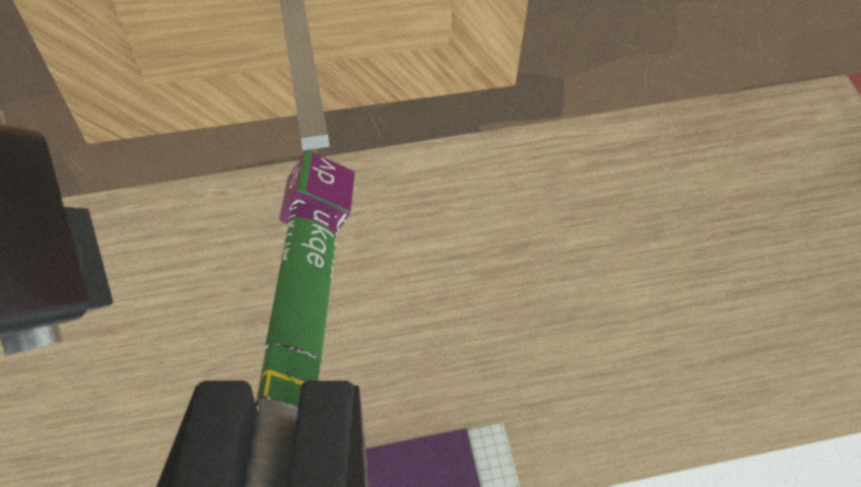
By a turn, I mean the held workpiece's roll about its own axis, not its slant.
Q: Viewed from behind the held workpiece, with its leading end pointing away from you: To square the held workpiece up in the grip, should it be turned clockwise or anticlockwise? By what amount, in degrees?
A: anticlockwise, 32 deg
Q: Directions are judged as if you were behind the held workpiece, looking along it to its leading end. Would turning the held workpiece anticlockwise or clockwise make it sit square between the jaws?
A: anticlockwise
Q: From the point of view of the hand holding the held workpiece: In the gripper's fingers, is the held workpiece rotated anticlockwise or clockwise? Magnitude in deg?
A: clockwise, 32 deg
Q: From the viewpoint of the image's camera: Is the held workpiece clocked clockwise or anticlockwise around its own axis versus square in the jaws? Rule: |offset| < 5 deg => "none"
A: clockwise
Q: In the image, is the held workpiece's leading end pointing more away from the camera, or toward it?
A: away
